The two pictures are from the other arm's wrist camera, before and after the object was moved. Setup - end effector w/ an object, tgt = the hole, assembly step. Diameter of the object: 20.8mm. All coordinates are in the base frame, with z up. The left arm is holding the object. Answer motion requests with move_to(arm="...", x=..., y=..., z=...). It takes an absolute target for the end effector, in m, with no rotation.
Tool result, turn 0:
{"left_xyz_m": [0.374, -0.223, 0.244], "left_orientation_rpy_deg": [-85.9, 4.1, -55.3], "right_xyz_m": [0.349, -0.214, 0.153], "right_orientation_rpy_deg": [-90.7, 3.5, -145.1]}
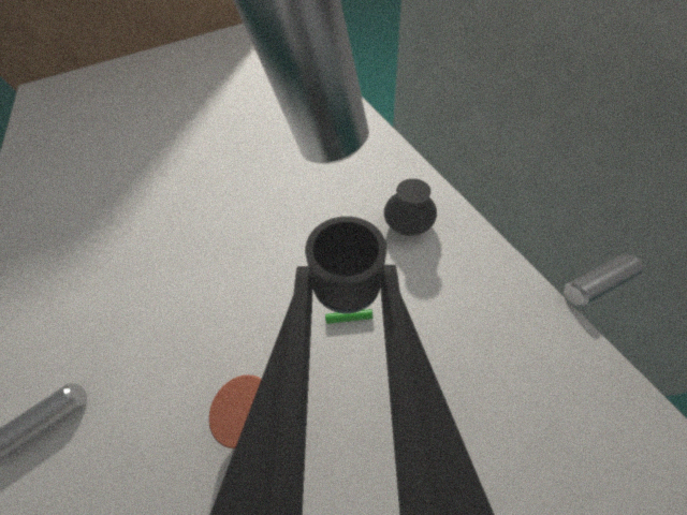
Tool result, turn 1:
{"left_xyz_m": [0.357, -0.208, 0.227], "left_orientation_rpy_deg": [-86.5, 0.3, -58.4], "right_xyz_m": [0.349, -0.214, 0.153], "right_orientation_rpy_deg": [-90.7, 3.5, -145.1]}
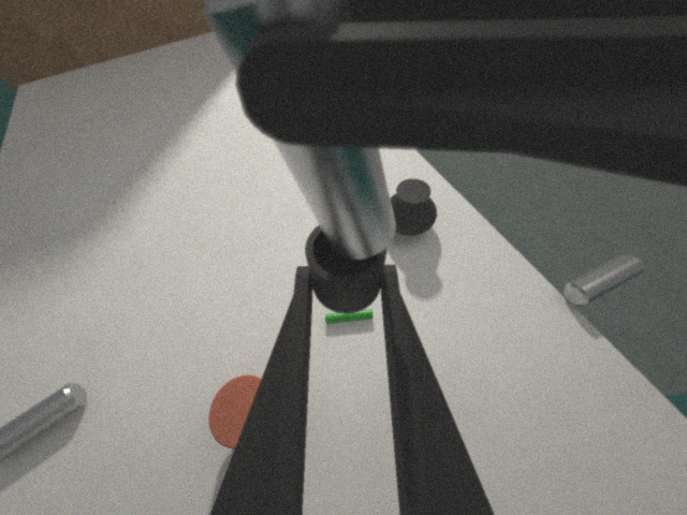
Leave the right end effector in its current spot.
move_to(arm="right", x=0.349, y=-0.214, z=0.153)
